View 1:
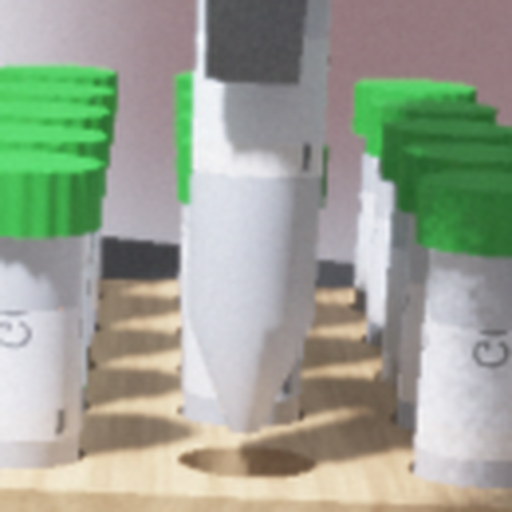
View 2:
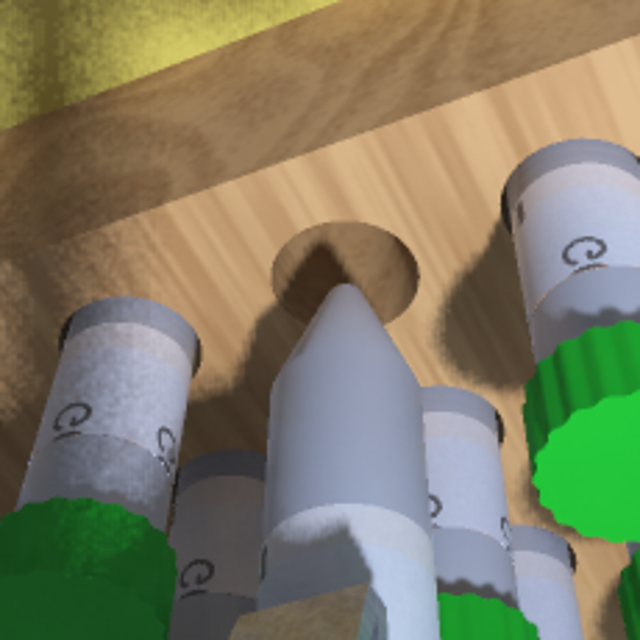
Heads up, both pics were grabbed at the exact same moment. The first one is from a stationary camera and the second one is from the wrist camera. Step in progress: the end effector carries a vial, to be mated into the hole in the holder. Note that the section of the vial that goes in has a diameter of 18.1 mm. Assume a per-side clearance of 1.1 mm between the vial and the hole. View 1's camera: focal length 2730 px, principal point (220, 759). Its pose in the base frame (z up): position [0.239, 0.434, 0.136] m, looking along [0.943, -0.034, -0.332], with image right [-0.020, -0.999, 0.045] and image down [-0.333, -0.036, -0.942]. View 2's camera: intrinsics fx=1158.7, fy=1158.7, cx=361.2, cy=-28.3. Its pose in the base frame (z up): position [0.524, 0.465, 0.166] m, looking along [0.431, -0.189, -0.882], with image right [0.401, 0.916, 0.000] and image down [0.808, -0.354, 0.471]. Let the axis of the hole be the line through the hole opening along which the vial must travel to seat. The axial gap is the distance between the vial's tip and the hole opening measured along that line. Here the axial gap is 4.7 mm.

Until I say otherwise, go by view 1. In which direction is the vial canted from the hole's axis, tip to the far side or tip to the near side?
near side
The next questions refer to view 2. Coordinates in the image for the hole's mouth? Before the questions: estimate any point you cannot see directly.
(345, 278)
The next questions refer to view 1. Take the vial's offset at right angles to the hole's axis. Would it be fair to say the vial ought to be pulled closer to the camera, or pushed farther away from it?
pushed
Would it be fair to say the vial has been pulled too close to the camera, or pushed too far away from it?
pulled
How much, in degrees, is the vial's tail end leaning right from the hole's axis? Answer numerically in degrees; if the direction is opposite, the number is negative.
0
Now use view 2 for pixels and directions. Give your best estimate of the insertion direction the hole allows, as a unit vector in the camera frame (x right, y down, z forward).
[0.00, -0.47, 0.88]
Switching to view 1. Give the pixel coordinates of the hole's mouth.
(247, 462)
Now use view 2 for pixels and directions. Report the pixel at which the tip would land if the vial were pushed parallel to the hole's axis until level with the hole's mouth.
(345, 271)
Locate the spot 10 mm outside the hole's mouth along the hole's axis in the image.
(344, 333)
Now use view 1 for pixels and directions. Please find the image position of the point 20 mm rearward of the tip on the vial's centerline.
(251, 291)
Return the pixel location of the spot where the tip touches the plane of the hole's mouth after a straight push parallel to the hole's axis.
(243, 463)
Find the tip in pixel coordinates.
(244, 431)
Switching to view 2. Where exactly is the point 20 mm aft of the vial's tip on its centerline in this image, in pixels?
(346, 424)
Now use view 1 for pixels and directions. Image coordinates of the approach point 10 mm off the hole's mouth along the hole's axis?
(250, 393)
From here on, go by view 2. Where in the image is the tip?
(345, 296)
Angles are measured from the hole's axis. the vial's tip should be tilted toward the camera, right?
no
